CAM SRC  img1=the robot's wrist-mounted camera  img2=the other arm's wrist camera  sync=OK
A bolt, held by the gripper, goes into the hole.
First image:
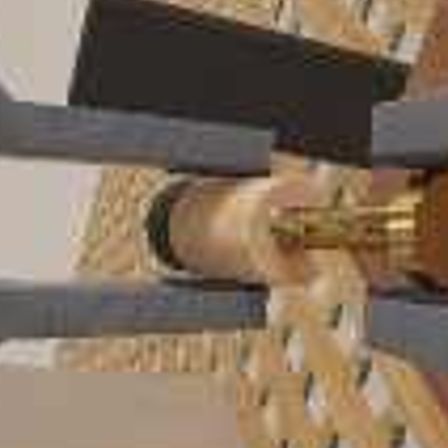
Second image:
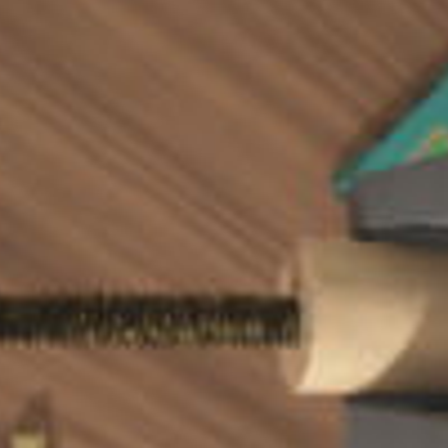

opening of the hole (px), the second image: [294, 315]
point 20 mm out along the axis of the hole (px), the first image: [355, 235]
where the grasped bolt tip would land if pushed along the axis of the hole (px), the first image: [283, 227]
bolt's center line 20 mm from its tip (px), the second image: [154, 319]
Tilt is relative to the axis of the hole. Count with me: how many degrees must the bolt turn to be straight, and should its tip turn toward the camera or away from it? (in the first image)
3 degrees, toward the camera.
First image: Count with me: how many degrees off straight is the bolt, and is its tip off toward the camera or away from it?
3 degrees, away from the camera.
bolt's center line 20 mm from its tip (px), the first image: [339, 228]
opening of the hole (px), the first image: [295, 232]
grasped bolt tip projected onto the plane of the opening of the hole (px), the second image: [299, 321]
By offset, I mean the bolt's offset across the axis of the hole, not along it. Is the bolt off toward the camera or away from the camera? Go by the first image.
toward the camera
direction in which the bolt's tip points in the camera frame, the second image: [0.93, 0.01, 0.36]
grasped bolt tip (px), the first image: [284, 227]
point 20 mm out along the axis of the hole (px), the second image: [153, 310]
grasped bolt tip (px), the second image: [297, 321]
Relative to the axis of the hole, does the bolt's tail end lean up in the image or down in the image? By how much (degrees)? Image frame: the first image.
up, 1°
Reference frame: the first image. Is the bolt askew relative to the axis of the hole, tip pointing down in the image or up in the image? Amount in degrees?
down, 1°
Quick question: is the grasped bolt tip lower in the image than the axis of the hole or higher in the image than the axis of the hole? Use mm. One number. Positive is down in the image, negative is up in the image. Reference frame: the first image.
-1
